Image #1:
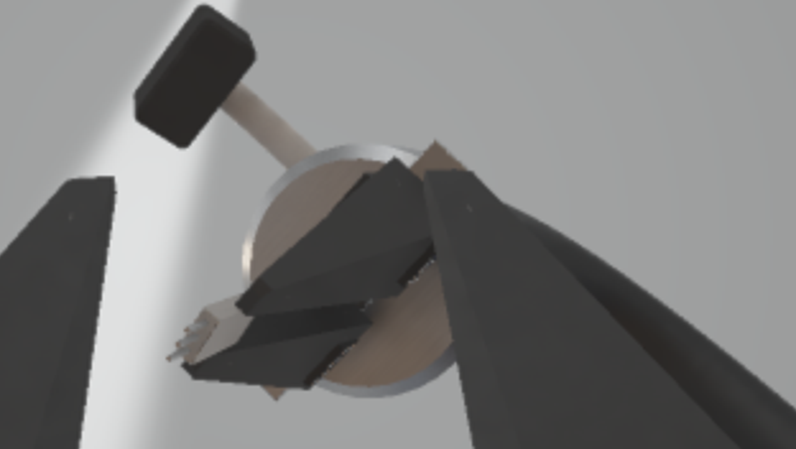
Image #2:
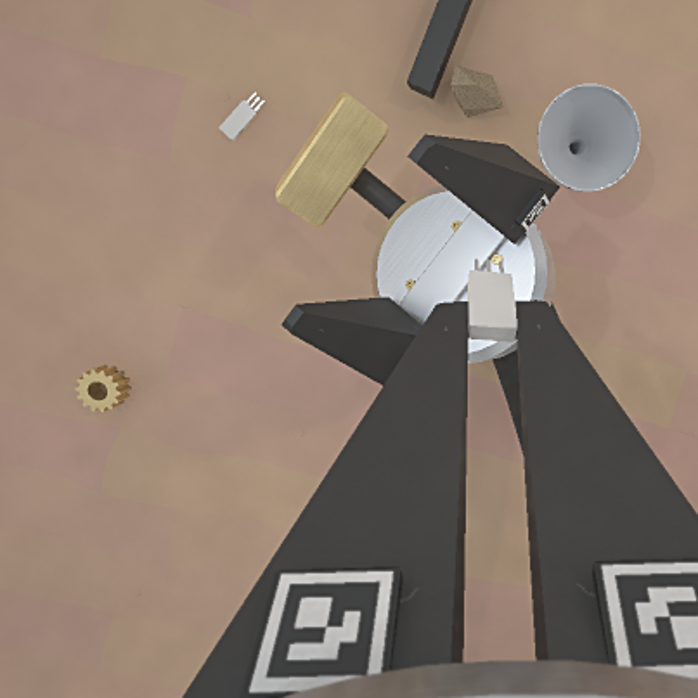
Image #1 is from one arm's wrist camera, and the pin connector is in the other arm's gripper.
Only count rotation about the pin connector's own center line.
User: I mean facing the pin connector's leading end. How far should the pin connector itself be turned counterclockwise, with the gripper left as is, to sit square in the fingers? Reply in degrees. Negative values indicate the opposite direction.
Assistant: -8
